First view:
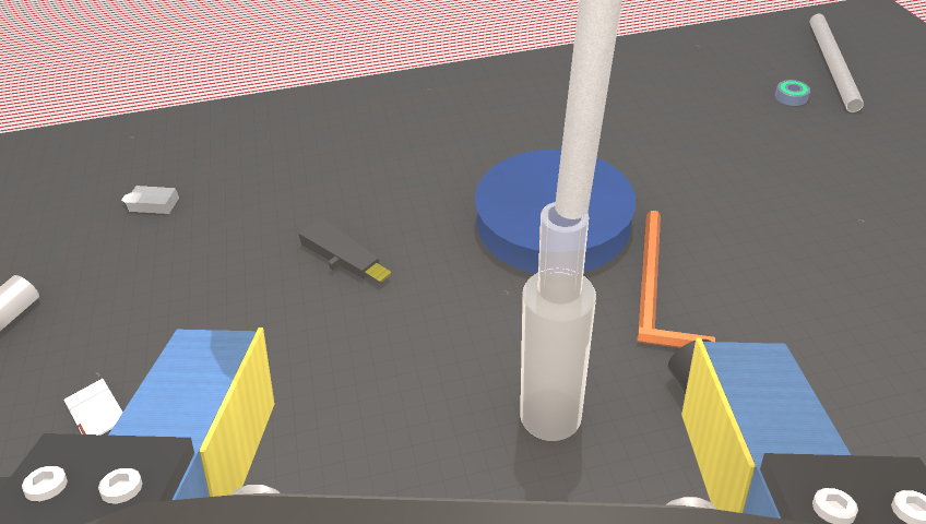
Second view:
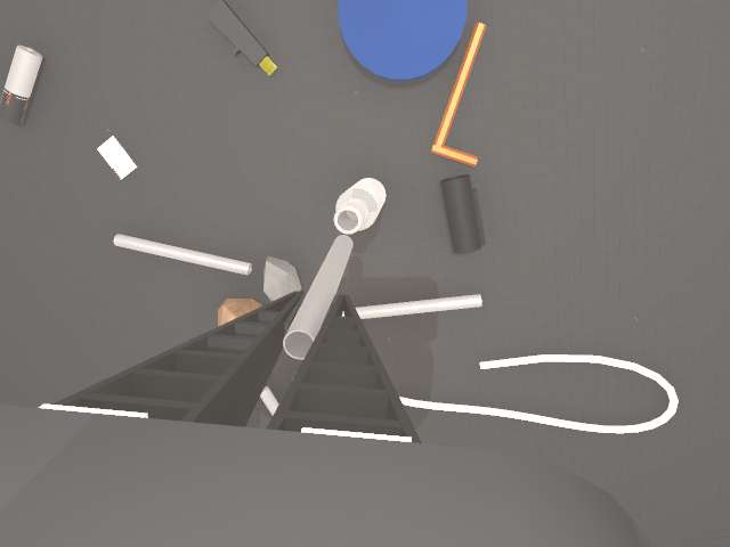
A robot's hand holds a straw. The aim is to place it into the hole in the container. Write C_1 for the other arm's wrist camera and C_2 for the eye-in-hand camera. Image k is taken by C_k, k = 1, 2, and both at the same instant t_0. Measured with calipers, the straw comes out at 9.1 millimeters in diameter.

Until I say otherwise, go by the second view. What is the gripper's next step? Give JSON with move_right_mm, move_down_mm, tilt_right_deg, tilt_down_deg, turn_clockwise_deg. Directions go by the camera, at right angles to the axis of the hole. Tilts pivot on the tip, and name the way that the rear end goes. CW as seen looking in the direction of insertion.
{"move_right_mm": 0.6, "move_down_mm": -9.5, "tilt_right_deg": -2, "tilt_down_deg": -3, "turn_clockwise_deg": 0}
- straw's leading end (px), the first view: (571, 207)
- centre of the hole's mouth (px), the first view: (564, 215)
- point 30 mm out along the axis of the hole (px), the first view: (570, 130)
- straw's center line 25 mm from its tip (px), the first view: (581, 134)
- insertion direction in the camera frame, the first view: [0.04, 0.71, 0.70]
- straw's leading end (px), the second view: (343, 244)
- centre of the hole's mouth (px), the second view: (347, 220)
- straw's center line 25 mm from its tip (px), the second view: (336, 259)
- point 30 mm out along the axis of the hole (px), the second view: (337, 232)
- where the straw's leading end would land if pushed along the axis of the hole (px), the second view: (347, 239)
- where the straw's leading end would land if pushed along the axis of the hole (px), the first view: (569, 237)
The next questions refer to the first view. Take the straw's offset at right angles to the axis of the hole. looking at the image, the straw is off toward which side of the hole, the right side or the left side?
the right side
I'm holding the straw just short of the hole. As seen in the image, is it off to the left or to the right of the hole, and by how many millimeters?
To the right, 1.8 mm
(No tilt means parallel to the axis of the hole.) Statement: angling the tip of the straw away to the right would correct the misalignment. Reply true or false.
true
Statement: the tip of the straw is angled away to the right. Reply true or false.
false
